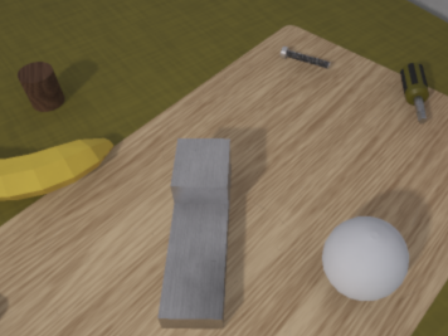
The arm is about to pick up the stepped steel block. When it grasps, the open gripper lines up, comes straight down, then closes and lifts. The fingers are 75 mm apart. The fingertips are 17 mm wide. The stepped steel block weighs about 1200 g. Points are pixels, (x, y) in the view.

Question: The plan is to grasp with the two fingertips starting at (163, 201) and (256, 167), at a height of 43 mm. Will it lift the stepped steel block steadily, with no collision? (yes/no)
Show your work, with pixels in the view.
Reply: Way in: clear.
Between the pads: nothing. They close 4 mm short of it.
Answer: no
